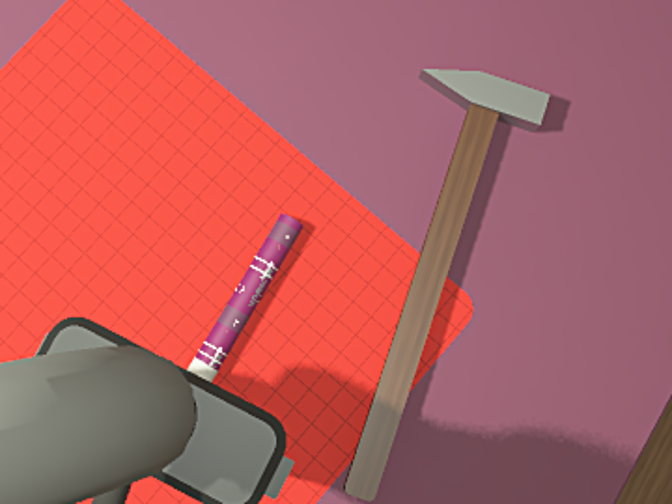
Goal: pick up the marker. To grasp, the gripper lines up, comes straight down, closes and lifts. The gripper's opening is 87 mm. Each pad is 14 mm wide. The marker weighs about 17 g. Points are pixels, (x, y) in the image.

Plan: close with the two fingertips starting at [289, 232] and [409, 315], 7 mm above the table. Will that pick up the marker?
No
